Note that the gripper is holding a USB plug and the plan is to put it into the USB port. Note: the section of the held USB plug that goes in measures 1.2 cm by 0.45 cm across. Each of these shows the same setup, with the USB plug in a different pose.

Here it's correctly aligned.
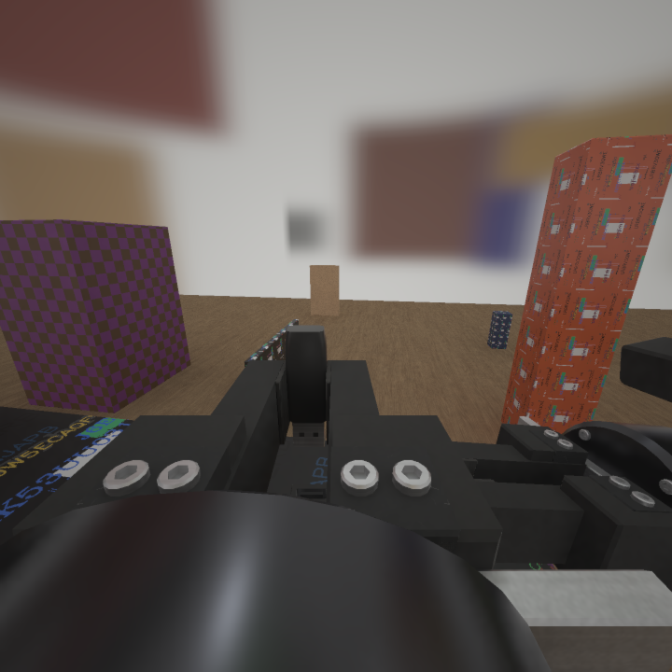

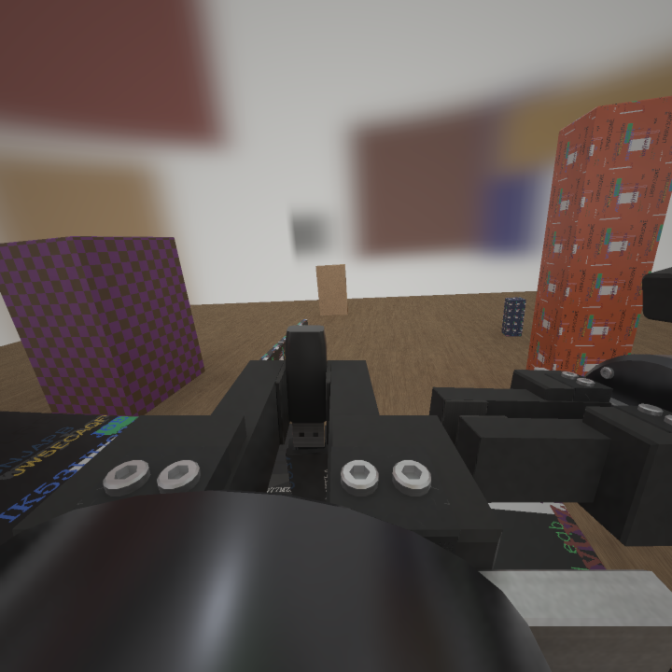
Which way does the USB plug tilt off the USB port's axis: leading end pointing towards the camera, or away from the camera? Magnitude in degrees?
away, 1°
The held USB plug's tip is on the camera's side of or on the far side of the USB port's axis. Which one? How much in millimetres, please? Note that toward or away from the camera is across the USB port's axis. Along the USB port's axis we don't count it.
camera's side, 0.1 mm
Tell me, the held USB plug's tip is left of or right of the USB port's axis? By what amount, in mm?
0.0 mm
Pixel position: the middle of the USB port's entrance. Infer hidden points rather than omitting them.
(309, 444)
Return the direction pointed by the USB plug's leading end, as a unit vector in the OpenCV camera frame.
[0.00, 0.95, 0.31]

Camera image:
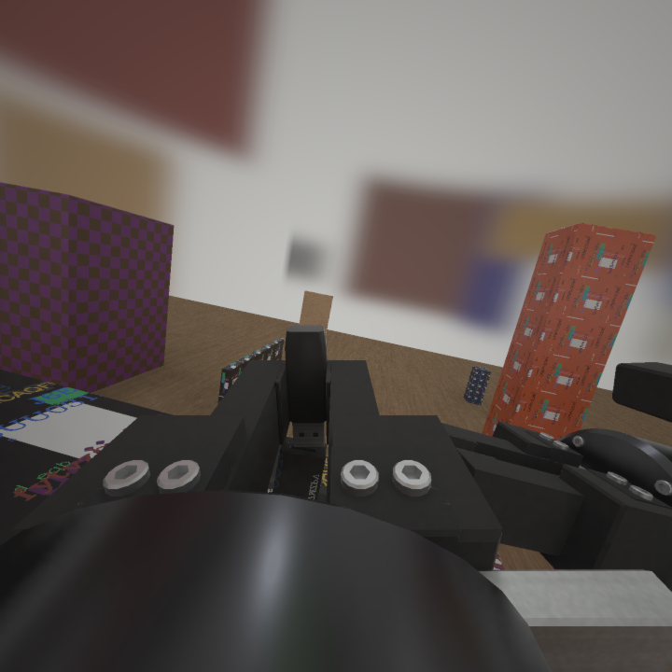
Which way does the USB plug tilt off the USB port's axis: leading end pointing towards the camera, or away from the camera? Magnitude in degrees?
away, 7°
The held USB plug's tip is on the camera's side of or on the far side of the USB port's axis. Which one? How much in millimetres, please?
far side, 0.3 mm
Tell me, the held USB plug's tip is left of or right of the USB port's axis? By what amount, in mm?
right, 1.8 mm
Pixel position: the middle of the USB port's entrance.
(304, 446)
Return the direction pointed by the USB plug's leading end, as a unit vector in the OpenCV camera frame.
[0.00, 0.95, 0.31]
